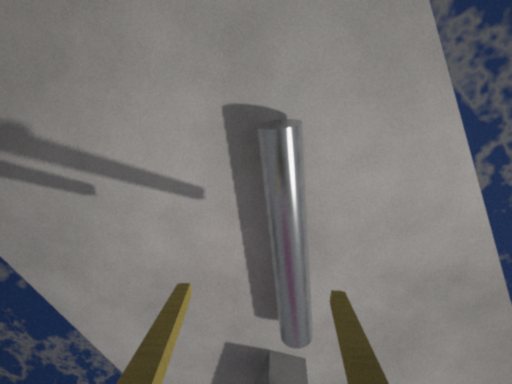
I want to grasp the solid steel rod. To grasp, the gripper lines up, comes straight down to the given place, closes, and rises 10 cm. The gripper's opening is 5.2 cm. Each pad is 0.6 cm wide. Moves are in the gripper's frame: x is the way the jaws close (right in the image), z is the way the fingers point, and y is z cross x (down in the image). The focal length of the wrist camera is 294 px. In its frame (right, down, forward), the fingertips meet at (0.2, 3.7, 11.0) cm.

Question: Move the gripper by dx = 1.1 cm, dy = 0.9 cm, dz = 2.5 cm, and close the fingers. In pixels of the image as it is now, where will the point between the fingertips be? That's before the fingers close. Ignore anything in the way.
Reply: (285, 269)

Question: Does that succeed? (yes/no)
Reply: no
